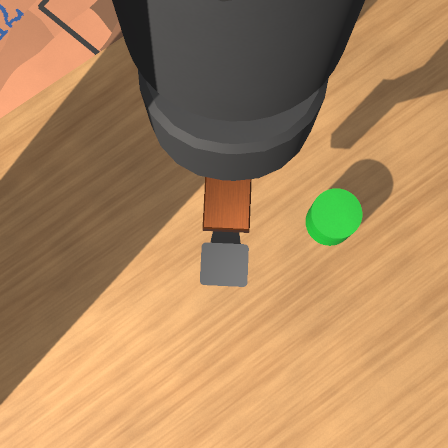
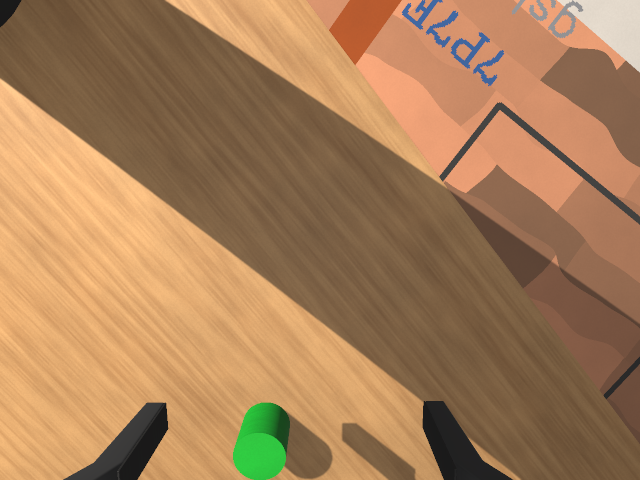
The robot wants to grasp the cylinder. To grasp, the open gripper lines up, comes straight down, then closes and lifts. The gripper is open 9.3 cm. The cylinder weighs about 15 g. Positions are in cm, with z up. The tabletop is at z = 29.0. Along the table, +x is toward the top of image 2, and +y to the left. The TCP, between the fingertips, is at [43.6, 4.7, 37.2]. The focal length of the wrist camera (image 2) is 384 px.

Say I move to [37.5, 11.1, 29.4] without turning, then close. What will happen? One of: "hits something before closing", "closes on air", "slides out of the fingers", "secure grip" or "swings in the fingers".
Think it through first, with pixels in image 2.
Open fingertips: [117, 430] and [274, 429]
Their height above the table: 0.4 cm
Way in: a finger hits the cylinder at [270, 448].
Answer: hits something before closing

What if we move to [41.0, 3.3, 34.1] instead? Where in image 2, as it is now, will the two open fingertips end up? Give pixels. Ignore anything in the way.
[227, 427] and [433, 426]

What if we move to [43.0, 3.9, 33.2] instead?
[218, 375] and [417, 374]

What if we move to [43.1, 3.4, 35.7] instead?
[214, 405] and [443, 404]

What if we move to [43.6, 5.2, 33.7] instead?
[187, 369] and [392, 367]

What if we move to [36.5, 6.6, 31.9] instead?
[178, 477] and [353, 476]

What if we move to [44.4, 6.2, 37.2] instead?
[125, 396] and [383, 394]

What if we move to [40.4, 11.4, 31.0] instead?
[91, 400] and [264, 399]
